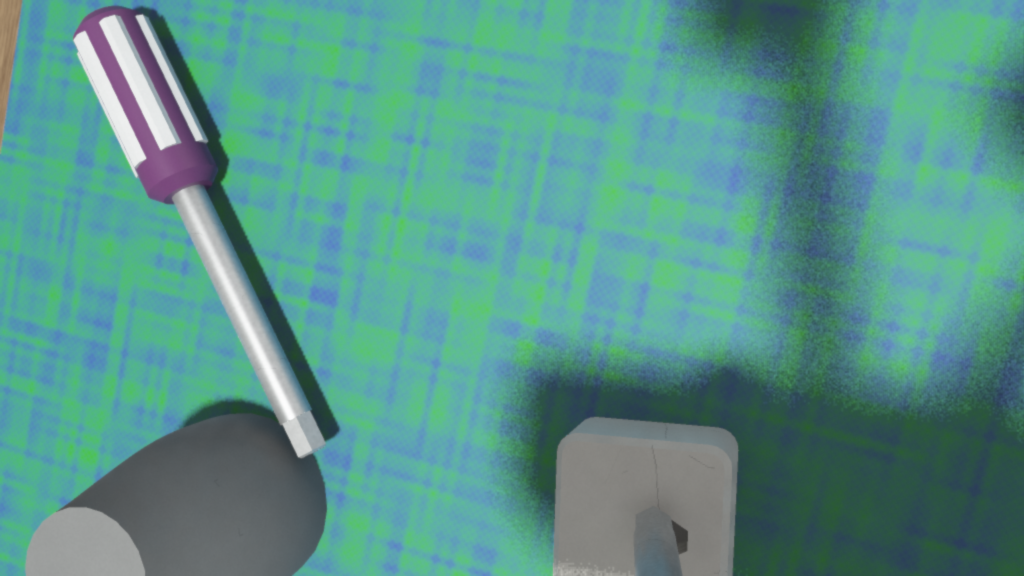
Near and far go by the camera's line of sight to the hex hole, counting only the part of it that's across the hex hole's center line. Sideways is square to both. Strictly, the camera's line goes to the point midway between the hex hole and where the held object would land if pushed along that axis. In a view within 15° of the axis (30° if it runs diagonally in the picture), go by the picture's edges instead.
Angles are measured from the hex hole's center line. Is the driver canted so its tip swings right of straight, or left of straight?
Left
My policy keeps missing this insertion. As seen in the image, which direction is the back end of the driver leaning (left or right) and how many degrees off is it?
Right, 9.4 degrees
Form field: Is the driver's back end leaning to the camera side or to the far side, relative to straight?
The back end leans 4.5° to the camera side.
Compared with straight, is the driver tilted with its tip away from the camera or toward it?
It's tilted with its tip away from the camera.
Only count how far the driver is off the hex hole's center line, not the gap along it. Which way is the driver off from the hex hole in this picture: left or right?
left
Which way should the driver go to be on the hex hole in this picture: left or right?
right
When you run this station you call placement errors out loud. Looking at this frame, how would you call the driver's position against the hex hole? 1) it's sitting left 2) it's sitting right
1
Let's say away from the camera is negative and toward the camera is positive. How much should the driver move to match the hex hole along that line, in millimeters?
-2 mm
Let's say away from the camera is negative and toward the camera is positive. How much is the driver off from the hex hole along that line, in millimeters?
+2 mm
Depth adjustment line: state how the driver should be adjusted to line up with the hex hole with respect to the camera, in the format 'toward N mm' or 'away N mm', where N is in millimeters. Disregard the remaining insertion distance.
away 2 mm
